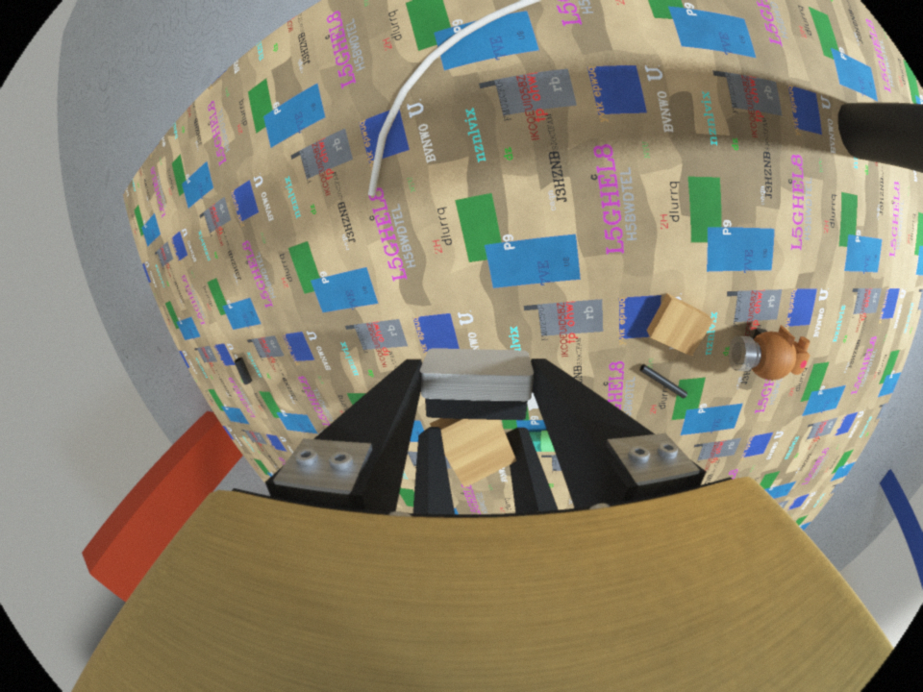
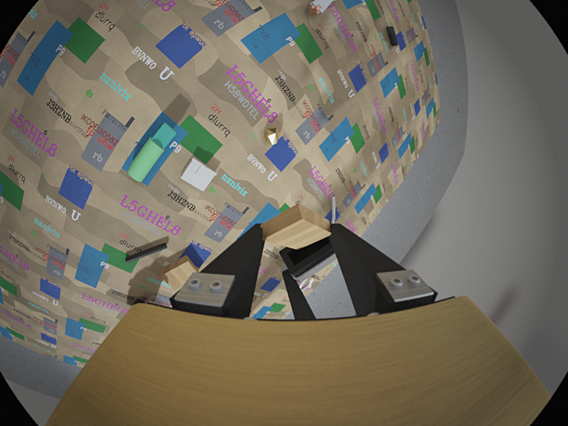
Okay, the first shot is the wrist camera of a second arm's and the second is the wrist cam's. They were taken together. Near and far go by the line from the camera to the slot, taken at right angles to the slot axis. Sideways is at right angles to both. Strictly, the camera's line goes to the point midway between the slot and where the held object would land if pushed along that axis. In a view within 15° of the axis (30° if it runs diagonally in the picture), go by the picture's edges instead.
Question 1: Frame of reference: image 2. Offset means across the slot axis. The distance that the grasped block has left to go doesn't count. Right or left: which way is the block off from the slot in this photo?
It's off to the right.
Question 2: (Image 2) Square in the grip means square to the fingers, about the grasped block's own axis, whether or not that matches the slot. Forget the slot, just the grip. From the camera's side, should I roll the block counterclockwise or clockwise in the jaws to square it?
clockwise
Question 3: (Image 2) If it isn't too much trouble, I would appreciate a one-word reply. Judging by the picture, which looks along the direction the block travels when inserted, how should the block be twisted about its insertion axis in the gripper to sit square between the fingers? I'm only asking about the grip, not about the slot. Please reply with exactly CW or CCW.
CW
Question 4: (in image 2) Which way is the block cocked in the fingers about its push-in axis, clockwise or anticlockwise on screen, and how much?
anticlockwise, 14°
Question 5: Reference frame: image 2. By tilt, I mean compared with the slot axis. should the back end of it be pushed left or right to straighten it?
right
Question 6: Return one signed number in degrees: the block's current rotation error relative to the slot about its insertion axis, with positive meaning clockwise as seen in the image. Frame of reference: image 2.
20
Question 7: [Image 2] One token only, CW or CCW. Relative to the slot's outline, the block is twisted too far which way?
CW
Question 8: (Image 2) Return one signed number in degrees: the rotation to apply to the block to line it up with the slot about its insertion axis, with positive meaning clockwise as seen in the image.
-20
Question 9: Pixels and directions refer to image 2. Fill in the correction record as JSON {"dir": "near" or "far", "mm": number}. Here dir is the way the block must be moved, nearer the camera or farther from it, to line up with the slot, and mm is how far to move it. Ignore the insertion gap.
{"dir": "near", "mm": 3.8}
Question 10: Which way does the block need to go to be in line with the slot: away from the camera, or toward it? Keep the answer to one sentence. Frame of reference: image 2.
It needs to go toward the camera.
